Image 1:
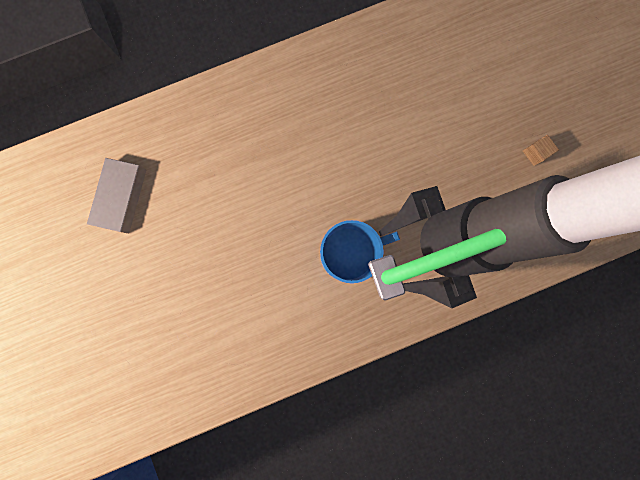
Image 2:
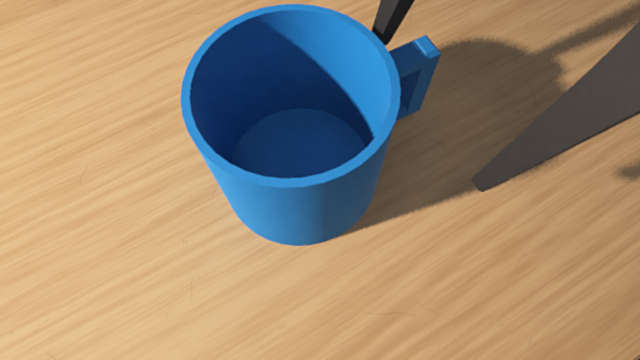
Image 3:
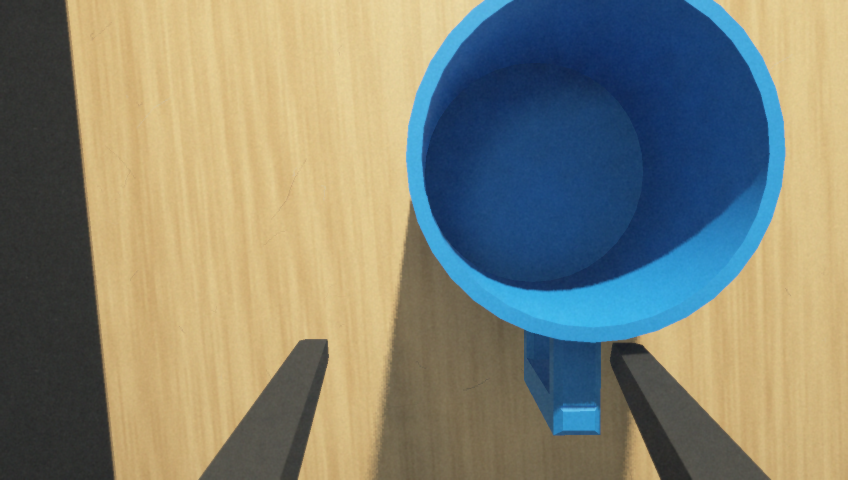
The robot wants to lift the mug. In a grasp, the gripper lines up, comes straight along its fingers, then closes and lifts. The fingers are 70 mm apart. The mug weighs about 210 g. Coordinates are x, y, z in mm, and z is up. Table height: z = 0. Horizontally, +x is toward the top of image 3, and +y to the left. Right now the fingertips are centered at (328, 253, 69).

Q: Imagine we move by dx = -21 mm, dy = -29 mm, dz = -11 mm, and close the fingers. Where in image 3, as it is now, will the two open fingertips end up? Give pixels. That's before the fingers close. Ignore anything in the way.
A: (445, 416) and (706, 420)

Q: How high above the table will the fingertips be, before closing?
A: 58 mm

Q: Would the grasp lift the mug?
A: Yes.

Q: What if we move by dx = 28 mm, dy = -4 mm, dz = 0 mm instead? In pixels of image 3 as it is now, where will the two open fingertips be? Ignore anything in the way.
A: (343, 235) and (630, 238)

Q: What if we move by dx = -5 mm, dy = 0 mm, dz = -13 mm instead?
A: (335, 355) and (593, 358)

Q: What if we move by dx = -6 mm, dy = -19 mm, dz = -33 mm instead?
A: (409, 340) and (638, 343)

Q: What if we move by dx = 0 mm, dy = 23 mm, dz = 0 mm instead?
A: (235, 347) and (517, 351)

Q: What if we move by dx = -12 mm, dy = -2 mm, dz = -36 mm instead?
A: (355, 357) and (579, 360)

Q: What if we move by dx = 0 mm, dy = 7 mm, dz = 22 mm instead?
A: (278, 374) and (611, 378)

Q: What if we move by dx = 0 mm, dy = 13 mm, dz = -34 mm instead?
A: (304, 320) and (532, 322)

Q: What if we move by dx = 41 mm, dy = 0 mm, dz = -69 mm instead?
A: (360, 189) and (553, 191)
